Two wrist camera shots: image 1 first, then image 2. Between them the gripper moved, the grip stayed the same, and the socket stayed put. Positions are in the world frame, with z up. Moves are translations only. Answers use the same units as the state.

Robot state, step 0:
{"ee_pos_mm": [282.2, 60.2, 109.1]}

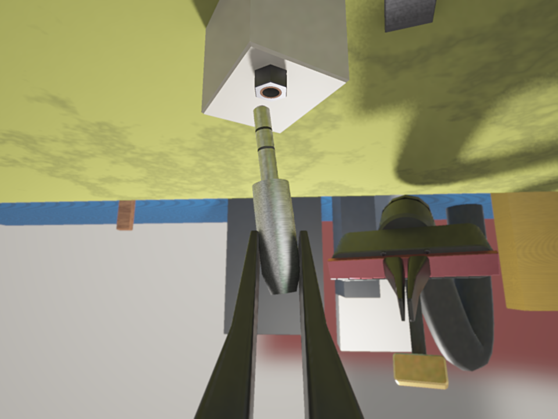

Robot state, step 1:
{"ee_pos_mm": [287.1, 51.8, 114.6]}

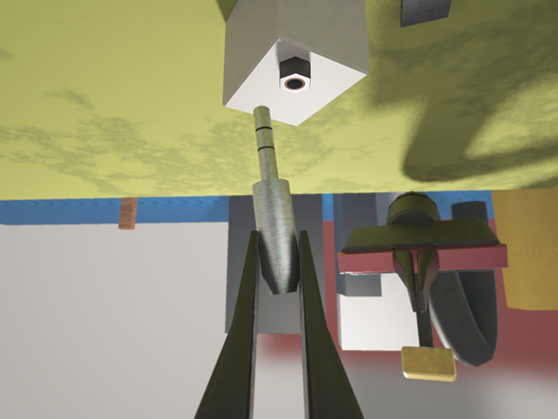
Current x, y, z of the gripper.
[287.1, 51.8, 114.6]

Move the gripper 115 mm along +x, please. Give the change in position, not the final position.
[115.0, 0.0, 0.0]

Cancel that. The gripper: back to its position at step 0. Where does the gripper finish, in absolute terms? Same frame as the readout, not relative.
[282.2, 60.2, 109.1]
